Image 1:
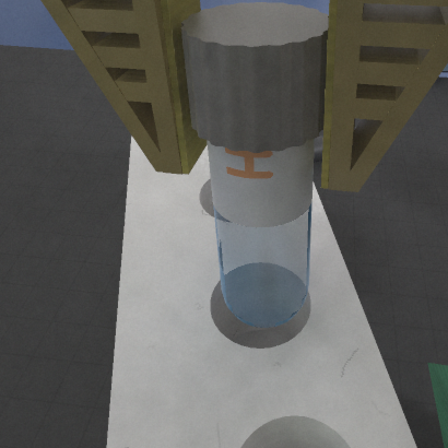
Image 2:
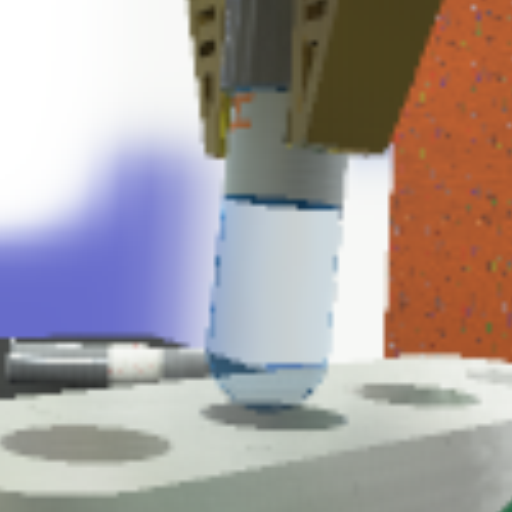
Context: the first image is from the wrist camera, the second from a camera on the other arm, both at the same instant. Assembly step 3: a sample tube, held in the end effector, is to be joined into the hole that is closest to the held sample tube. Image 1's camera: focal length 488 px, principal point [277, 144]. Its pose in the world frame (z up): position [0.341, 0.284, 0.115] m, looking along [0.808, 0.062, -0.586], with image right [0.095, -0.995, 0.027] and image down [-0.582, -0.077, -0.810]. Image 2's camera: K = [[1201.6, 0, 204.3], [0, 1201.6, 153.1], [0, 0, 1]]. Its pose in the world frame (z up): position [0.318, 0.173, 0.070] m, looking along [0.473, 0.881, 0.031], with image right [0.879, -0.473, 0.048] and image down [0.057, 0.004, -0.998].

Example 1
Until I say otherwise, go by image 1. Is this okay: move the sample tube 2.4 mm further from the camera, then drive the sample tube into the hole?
Not yet. Swing the sample tube's upper end 5° nearer to the camera, pivoting on its tip. Then make that move, and guide it straight in.
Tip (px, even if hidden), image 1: [266, 310]
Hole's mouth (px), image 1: [260, 301]
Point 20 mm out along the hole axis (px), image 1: [261, 216]
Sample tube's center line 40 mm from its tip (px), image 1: [259, 84]
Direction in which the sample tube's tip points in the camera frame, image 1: [0.01, 0.86, 0.51]
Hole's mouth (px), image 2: [273, 415]
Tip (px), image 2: [261, 410]
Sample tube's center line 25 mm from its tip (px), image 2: [284, 189]
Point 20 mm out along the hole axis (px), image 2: [281, 239]
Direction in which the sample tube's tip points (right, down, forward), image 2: [-0.11, 0.99, -0.11]
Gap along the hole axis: 0.9 mm
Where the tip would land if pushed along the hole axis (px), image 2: [261, 418]
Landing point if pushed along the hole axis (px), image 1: [265, 314]
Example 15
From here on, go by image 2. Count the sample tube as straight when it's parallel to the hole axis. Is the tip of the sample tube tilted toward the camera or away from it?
toward
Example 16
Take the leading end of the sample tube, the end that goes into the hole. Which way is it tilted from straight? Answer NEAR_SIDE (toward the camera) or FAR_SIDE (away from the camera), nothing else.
NEAR_SIDE
